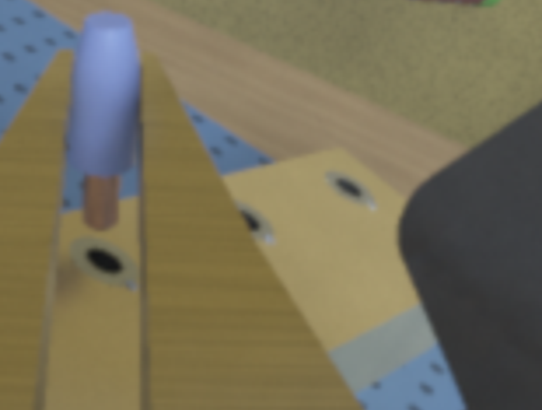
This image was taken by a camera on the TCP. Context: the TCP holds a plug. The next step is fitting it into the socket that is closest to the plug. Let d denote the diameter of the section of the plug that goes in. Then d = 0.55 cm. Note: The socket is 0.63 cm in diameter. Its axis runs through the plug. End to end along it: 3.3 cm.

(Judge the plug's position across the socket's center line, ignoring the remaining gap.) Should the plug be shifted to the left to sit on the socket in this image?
No
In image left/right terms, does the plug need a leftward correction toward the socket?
No
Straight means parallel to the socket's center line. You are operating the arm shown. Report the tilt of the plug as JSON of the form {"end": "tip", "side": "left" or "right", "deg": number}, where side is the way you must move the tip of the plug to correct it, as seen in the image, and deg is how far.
{"end": "tip", "side": "left", "deg": 21}
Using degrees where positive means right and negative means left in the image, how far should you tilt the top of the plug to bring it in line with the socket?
21°
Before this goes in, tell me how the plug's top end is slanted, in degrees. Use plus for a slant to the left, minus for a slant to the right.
+21°
